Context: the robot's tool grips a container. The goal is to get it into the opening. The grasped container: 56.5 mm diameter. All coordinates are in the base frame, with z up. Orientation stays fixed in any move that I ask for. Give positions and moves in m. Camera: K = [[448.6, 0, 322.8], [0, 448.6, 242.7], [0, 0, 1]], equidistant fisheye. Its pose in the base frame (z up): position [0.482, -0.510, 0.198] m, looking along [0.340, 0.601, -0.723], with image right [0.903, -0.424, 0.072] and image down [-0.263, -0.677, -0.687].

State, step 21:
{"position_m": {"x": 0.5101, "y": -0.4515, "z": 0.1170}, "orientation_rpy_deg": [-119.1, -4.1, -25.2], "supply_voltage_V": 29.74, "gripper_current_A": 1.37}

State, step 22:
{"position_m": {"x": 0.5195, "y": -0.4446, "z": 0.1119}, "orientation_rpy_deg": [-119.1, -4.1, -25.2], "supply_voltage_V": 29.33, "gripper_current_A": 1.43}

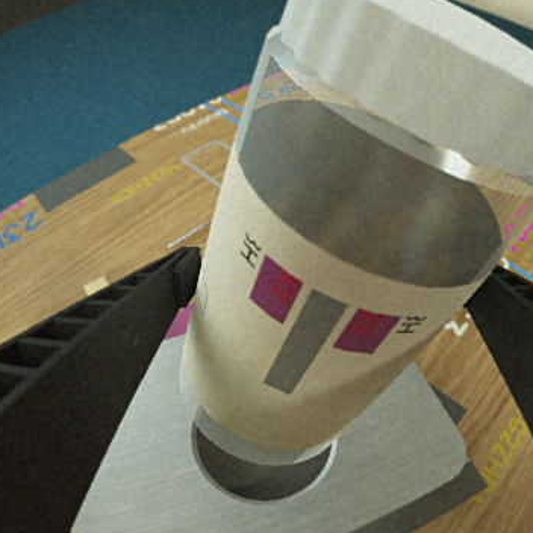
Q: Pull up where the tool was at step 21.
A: {"x": 0.5101, "y": -0.4515, "z": 0.1170}
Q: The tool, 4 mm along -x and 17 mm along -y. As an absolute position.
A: {"x": 0.5155, "y": -0.4616, "z": 0.1119}
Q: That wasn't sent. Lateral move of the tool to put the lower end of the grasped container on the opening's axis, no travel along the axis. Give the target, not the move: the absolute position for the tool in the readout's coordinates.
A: {"x": 0.5169, "y": -0.4435, "z": 0.1119}
